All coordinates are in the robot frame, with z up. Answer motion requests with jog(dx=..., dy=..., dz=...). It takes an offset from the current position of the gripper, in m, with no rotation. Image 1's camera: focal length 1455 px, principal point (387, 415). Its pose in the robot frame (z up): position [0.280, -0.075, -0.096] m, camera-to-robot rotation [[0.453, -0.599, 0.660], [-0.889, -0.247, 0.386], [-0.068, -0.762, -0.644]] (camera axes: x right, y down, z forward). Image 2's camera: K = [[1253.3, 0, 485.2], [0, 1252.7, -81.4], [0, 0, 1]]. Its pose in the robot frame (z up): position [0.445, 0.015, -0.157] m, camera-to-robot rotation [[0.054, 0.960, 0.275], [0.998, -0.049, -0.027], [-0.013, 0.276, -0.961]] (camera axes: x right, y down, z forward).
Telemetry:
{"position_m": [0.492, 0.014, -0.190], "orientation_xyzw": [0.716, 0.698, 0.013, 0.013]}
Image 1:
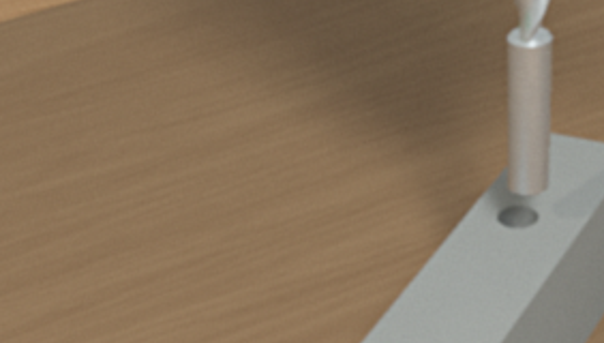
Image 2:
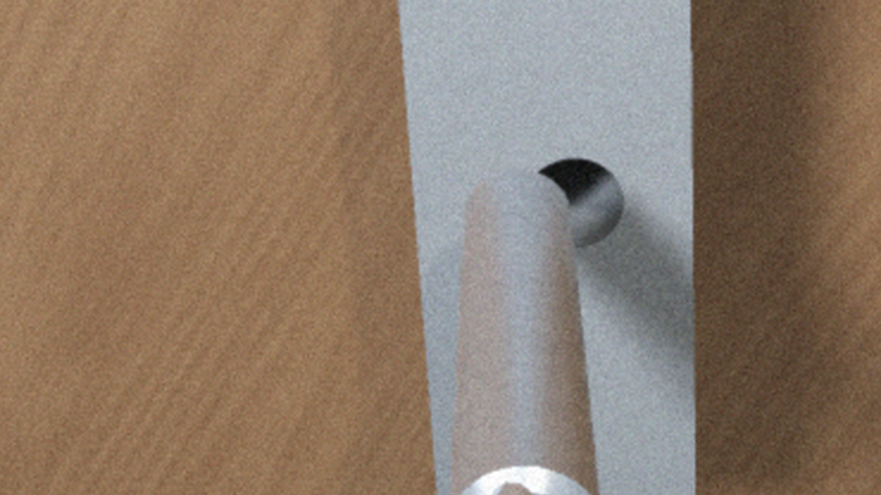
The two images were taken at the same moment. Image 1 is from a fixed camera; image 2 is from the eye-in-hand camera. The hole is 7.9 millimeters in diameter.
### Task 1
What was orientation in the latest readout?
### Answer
[0.716, 0.698, 0.013, 0.013]
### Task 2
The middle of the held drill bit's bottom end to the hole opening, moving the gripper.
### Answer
jog(dx=0.005, dy=0.004, dz=-0.010)
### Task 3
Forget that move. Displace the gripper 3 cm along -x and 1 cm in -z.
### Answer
jog(dx=-0.030, dy=0.000, dz=-0.010)
